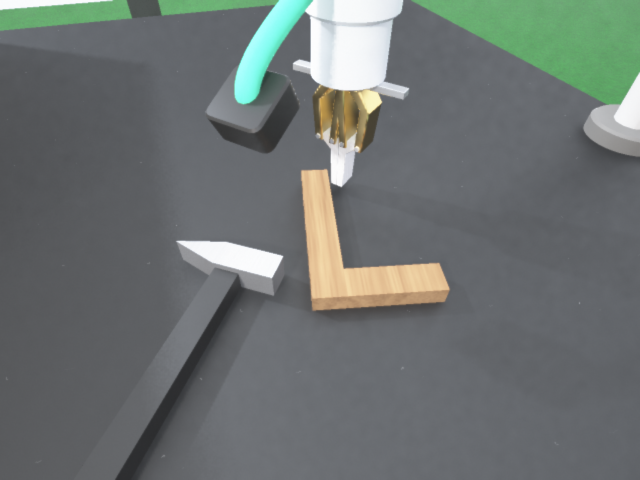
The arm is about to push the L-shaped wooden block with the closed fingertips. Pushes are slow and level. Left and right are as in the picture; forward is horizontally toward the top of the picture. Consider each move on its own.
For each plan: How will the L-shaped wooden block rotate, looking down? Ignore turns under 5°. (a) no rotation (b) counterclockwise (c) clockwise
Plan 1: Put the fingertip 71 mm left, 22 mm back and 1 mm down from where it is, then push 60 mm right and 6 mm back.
c
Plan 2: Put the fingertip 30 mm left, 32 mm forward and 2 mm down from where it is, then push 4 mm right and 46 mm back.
a
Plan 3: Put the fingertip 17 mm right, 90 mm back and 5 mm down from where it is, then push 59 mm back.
c
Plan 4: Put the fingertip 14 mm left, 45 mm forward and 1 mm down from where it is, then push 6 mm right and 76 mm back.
a
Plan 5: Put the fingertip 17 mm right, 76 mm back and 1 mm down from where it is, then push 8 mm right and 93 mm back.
c
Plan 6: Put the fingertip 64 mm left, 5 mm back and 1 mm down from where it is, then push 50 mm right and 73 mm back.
c
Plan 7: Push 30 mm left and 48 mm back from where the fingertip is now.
b
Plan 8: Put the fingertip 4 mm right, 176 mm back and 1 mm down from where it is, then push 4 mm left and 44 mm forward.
a
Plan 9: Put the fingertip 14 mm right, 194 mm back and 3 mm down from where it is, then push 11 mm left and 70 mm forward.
a
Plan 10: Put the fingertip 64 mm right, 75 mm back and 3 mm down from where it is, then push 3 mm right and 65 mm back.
c
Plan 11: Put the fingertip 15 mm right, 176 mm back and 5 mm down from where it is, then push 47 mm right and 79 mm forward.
b
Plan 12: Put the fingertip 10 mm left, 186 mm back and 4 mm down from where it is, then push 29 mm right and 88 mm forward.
b
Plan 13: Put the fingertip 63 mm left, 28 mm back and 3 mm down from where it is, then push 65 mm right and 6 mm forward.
c
